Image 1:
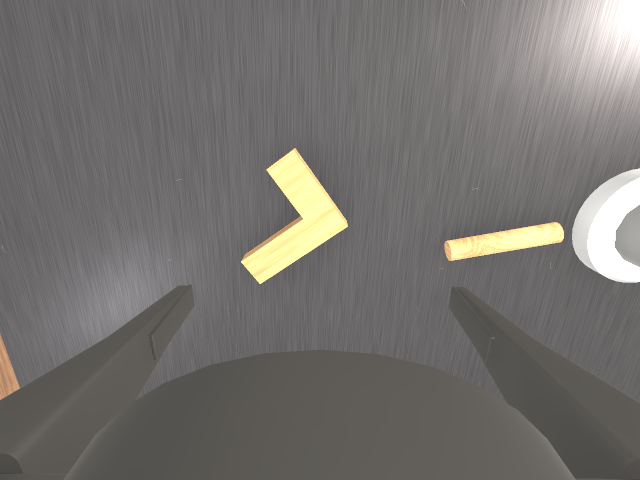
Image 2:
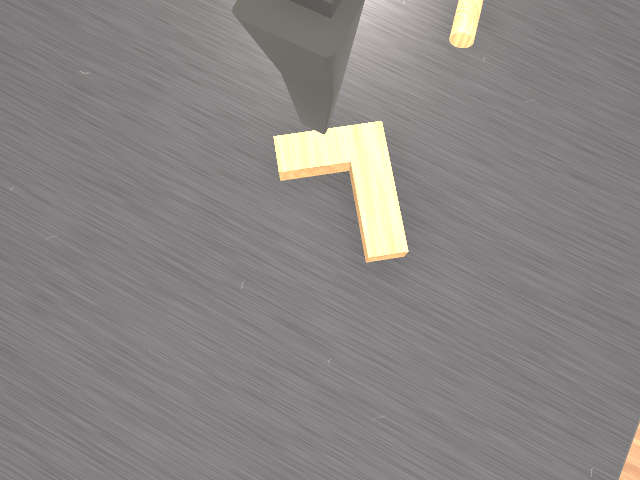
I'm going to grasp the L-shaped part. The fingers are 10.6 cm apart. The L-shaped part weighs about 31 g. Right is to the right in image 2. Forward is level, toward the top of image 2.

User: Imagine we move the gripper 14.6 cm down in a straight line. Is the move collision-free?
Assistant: No
